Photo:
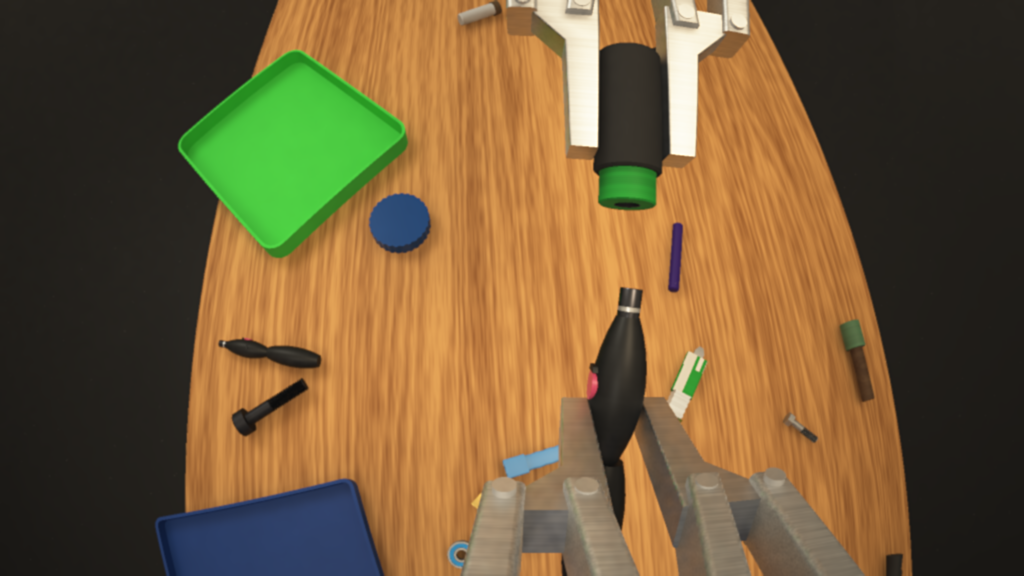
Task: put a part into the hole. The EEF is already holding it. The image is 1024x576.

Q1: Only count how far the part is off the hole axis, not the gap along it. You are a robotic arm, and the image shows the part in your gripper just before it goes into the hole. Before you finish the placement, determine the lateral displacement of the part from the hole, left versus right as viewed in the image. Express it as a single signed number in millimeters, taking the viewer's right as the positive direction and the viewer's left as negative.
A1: +1.8 mm
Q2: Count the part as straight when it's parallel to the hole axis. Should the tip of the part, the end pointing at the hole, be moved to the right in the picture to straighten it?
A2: No
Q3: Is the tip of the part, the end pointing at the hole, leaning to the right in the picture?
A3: Yes
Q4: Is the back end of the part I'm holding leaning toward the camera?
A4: No.
